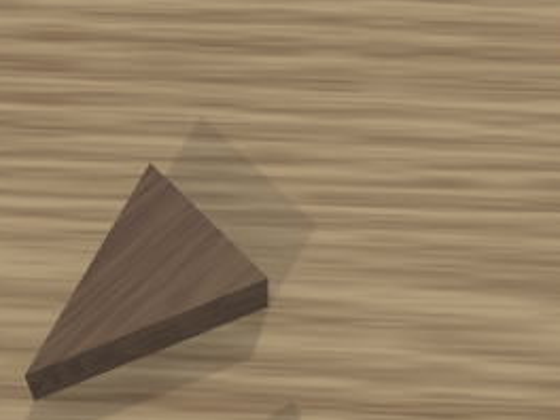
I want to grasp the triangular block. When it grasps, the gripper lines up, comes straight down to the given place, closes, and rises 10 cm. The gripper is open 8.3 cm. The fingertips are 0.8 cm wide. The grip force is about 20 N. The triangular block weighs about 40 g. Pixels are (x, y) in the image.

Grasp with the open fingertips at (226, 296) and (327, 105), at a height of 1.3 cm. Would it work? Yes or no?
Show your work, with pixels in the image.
Way in: a finger hits the triangular block at (233, 288).
Answer: No
